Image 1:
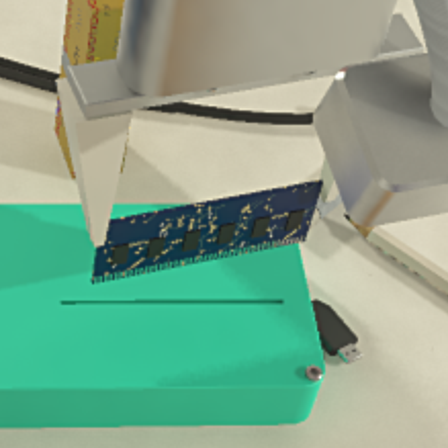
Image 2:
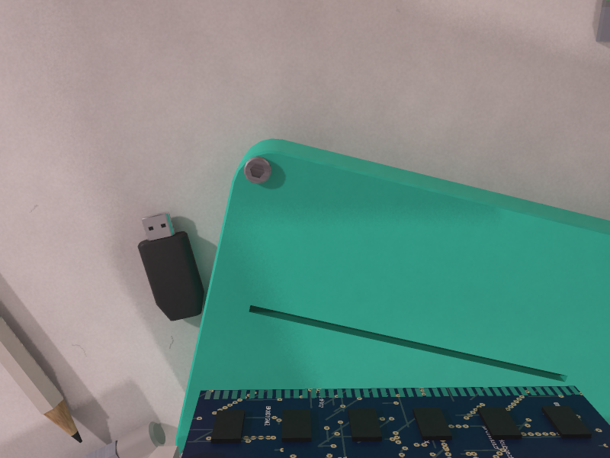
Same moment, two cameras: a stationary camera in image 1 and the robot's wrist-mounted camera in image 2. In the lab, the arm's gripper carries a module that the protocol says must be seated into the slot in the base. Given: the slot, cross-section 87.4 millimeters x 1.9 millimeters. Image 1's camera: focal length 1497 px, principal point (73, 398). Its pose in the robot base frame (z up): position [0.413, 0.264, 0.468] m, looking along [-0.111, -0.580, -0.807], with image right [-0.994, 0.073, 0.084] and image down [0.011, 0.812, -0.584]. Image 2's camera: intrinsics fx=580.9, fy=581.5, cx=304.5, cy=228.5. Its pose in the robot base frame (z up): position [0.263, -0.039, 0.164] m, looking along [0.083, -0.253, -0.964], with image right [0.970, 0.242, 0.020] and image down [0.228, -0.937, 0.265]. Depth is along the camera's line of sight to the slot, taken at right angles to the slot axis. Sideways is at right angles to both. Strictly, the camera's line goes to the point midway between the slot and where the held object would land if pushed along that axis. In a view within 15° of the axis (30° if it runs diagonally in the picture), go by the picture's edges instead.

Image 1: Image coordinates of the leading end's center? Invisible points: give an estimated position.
(200, 261)
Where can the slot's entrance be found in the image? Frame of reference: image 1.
(172, 301)
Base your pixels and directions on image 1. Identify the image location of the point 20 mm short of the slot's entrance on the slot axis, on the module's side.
(180, 268)
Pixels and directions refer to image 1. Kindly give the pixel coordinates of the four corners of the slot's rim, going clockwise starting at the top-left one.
(65, 300), (278, 299), (279, 303), (65, 304)
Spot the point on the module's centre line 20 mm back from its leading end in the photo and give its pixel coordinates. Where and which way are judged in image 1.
(208, 225)
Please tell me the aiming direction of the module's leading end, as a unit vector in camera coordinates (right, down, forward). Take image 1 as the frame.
[-0.08, 0.58, 0.81]
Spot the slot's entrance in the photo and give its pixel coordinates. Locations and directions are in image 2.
(411, 344)
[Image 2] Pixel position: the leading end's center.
(388, 390)
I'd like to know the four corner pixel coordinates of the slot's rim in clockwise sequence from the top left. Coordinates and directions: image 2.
(257, 306), (561, 374), (558, 380), (255, 313)
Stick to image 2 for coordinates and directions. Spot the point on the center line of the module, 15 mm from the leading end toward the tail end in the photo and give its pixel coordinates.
(400, 429)
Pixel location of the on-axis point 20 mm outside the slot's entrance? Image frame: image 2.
(428, 384)
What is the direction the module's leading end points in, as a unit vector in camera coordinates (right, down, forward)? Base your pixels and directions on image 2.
[-0.02, -0.27, 0.96]
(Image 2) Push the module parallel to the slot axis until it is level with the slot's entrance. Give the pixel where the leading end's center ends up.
(377, 352)
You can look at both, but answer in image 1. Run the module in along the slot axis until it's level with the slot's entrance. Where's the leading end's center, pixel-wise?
(192, 293)
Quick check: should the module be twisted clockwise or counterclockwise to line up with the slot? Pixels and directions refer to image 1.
clockwise
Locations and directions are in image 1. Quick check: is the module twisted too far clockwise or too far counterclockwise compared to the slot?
counterclockwise
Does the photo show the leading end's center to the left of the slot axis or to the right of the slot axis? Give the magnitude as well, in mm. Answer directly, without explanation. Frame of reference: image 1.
6.7 mm right
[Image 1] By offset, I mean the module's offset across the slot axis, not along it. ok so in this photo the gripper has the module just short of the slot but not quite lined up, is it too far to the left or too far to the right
too far to the right
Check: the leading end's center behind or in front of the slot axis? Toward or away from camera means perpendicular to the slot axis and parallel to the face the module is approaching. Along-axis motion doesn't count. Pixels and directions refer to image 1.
behind
